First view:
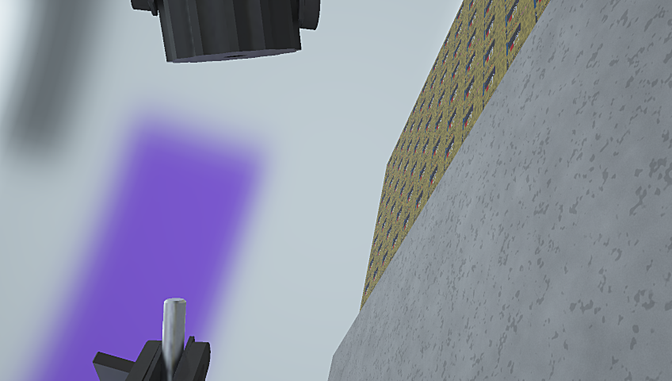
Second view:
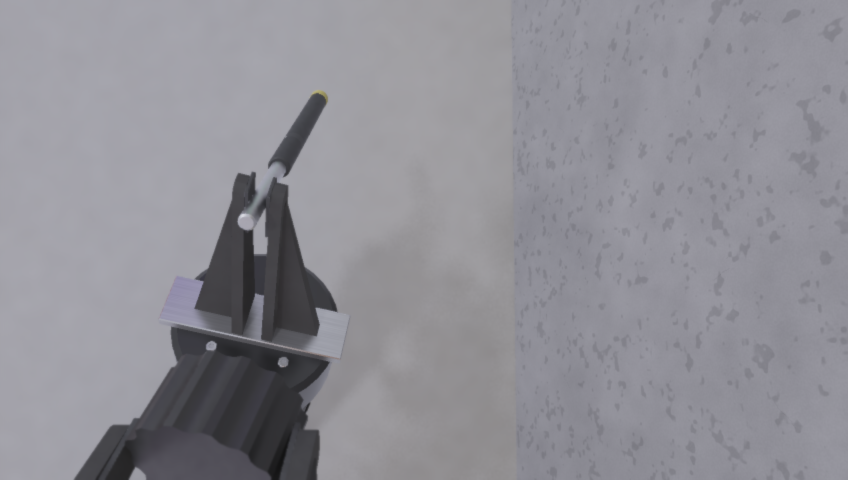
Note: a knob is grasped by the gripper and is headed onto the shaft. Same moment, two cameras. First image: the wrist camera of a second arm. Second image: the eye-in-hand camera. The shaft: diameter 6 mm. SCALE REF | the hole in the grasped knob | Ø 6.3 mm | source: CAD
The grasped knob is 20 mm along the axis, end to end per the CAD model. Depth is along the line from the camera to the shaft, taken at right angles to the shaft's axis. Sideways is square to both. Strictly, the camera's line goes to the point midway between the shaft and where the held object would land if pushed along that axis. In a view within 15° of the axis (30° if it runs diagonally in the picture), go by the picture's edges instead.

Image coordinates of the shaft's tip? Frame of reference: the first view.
x=175, y=299

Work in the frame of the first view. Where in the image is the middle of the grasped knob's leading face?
x=235, y=56

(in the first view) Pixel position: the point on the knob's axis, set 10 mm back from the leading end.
x=230, y=16

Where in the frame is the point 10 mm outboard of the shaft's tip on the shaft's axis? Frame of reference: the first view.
x=176, y=263

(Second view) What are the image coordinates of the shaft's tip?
x=246, y=222

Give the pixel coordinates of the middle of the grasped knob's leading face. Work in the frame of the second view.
x=238, y=398

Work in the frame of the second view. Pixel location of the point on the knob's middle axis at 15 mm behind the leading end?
x=211, y=453

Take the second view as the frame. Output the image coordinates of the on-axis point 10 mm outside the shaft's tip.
x=238, y=237

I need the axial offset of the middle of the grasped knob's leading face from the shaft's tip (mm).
66.1 mm

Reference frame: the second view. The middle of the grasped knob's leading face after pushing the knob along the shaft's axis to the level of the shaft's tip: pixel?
x=291, y=264

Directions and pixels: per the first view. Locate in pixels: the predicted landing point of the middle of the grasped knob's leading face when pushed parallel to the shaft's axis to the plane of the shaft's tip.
x=225, y=308

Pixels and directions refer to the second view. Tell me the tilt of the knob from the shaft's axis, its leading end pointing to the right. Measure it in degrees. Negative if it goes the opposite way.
4

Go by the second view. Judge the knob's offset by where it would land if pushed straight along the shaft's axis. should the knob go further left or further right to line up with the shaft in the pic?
further left

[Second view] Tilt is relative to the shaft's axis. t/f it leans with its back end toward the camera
false

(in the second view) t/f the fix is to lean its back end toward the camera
true

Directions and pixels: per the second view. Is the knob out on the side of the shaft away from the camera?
Yes

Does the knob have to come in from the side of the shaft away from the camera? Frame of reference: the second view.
Yes

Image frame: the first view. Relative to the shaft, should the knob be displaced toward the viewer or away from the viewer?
Away from the viewer

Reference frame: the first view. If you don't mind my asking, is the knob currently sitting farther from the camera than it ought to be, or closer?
closer
